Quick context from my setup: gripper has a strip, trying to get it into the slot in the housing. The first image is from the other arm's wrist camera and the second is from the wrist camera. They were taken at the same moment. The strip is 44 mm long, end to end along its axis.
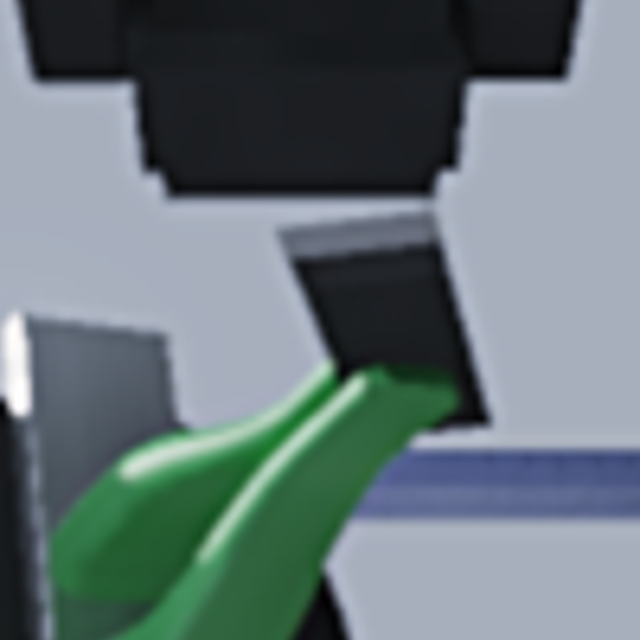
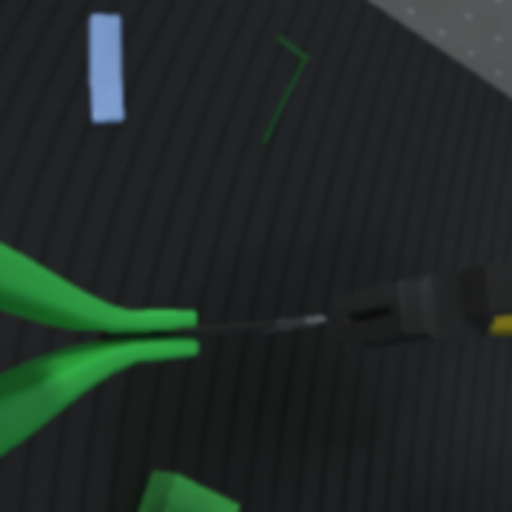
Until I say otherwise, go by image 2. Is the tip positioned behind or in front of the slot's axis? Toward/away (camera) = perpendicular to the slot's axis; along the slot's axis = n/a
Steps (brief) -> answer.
Image 2: tip at (312, 322), slot at (367, 315)
Image 1: tip at (355, 222), slot at (300, 155)
Let g be the gap along the axis, d the offset away from image 2's camera, and s the offset downward in image 2
s ≈ 1.0 mm
In image 2 it looks 11.4 mm out along the axis: 0.82 g + 0.57 d = 11.4
In image 1 it looks 5.1 mm across the axis (right is positive): 1.0 d + 0.09 s = 5.1
Solving: g = 10.4 mm, d = 5.0 mm
Answer: behind
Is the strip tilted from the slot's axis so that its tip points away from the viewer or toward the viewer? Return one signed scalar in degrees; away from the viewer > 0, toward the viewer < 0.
-11
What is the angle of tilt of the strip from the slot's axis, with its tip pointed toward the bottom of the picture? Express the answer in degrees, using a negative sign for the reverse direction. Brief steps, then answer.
Tip at (312, 322)
30 mm back along its center line: (169, 333)
If it were straight, that would be at (176, 328)
The difference has a component of 4.6 px toward the bottom of the picture
At about 5.63 px/mm, that's 4.6 / 5.63 = 0.8 mm
Its rear end leans asin(0.8 / 30) = 2° that way, so its tip points toward the top of the picture
Answer: -2
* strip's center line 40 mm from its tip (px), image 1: (420, 415)
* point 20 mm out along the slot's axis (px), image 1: (301, 270)
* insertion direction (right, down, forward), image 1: [0.01, -0.52, -0.85]
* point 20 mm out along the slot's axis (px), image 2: (283, 318)
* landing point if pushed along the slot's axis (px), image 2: (354, 320)
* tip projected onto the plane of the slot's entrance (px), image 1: (357, 159)
